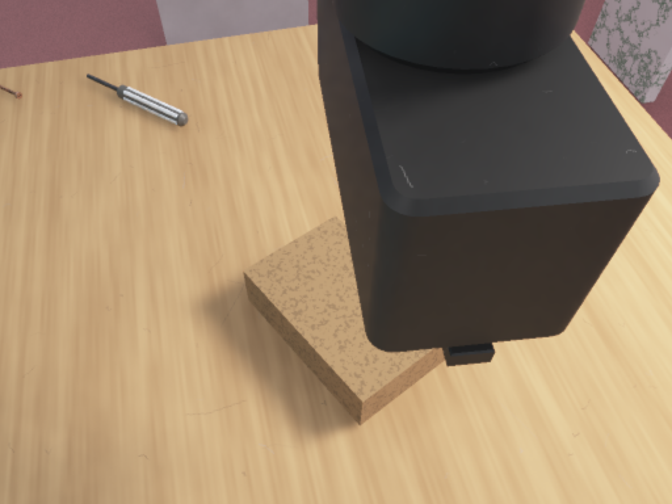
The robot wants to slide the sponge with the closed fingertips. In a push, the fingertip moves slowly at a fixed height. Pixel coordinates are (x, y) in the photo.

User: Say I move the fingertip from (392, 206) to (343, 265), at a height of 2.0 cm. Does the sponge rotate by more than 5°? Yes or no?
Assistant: Yes
